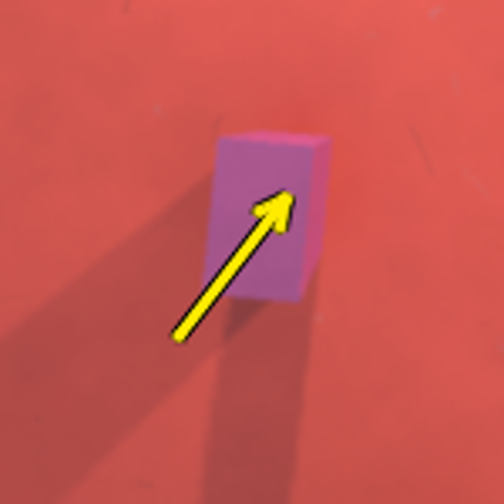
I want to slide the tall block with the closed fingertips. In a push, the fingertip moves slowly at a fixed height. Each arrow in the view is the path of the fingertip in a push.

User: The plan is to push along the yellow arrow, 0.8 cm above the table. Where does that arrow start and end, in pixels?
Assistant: From [178, 336] to [285, 198]

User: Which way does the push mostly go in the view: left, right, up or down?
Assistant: up

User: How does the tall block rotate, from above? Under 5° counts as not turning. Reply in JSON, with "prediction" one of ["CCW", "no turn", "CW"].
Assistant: {"prediction": "no turn"}
